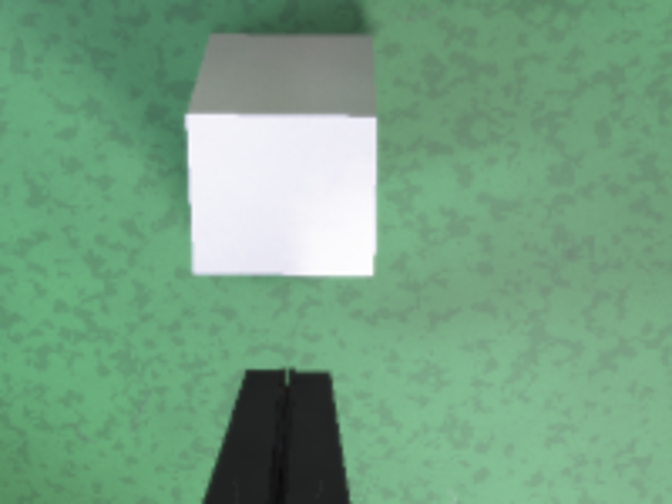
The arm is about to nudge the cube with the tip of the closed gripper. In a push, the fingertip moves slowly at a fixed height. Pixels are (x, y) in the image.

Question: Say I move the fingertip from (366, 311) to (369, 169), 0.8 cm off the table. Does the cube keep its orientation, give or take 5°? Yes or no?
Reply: No

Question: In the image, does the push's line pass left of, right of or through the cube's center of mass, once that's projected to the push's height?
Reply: Right of it

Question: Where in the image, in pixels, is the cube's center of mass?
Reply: (287, 149)

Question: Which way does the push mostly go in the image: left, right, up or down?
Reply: up
